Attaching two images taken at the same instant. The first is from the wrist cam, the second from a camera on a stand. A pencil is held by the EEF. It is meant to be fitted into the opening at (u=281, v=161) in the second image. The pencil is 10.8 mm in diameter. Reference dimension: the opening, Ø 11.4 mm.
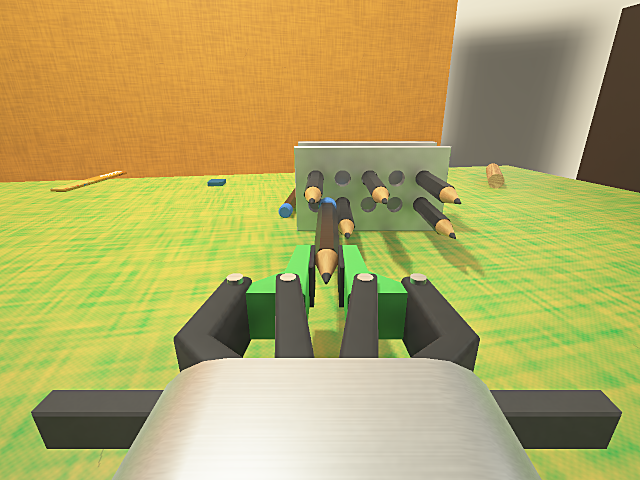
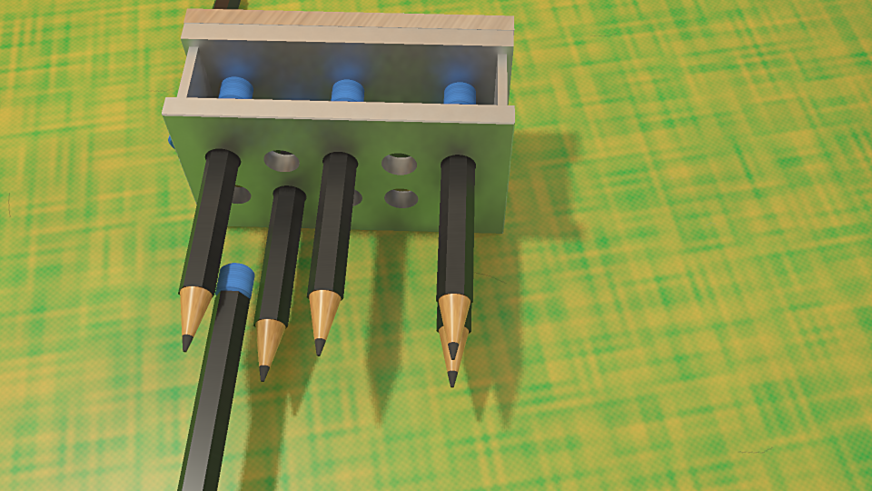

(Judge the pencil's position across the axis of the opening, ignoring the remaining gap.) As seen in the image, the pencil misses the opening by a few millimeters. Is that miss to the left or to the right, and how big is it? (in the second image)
To the left, 7.9 mm
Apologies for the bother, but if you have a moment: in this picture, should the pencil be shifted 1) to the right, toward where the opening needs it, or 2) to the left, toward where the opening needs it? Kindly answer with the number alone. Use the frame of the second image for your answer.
1
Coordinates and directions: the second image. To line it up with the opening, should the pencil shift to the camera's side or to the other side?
the camera's side
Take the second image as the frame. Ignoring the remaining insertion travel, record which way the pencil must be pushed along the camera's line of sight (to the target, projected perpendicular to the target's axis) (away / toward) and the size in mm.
Toward, 12.6 mm
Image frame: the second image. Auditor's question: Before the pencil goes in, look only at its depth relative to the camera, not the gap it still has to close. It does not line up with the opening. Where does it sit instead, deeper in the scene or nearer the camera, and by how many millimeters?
Deeper in the scene, 12.6 mm
